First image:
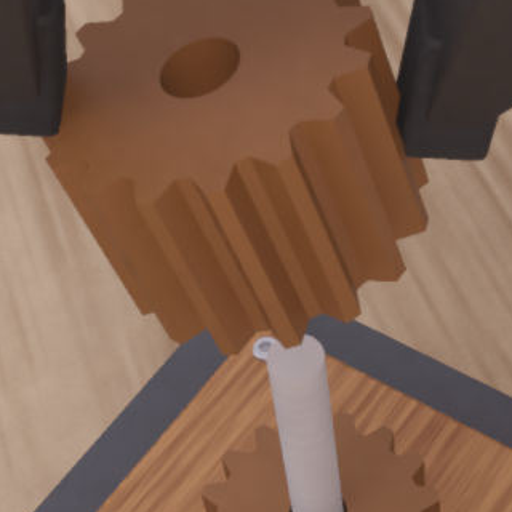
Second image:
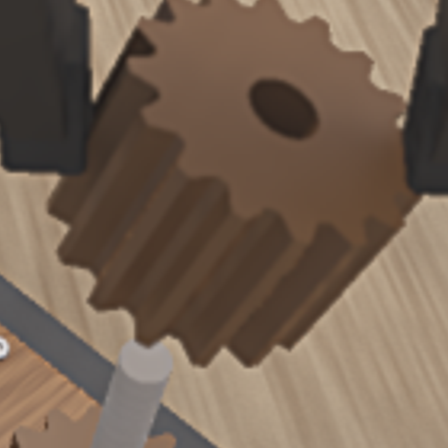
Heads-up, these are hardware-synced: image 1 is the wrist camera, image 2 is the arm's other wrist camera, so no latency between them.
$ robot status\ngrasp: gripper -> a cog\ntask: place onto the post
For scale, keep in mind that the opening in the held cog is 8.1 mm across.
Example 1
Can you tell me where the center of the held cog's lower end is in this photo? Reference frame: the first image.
[273, 223]
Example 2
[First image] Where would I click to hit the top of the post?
[295, 356]
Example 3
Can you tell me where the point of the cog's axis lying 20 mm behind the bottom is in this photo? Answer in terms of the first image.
[210, 89]
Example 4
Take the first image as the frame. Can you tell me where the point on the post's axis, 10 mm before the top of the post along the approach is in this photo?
[287, 304]
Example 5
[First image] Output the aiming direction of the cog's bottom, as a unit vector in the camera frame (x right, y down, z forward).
[0.32, 0.62, 0.72]
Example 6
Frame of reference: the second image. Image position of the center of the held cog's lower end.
[189, 240]
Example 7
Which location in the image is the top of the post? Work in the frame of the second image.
[146, 360]
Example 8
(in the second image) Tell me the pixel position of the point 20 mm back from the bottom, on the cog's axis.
[270, 127]
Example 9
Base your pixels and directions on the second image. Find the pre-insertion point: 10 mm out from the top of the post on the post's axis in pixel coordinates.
[162, 313]
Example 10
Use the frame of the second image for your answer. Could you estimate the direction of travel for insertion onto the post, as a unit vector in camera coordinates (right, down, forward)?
[-0.25, 0.61, 0.75]
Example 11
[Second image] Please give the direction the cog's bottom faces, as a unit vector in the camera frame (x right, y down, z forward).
[-0.45, 0.55, 0.71]
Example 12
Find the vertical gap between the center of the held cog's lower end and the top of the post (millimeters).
23.9 mm
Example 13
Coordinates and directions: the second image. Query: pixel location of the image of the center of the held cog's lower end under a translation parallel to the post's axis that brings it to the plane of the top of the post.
[148, 360]
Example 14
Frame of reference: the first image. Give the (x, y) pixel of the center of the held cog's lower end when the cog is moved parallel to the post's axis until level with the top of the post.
[293, 356]
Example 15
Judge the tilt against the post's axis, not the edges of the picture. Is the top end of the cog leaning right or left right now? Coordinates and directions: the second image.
Right
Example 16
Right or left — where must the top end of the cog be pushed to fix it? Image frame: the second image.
It must be pushed to the left.
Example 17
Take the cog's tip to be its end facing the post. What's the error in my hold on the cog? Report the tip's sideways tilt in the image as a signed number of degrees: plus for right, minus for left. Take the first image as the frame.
12°
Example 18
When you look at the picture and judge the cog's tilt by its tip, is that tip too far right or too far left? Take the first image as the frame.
The tip is too far right.
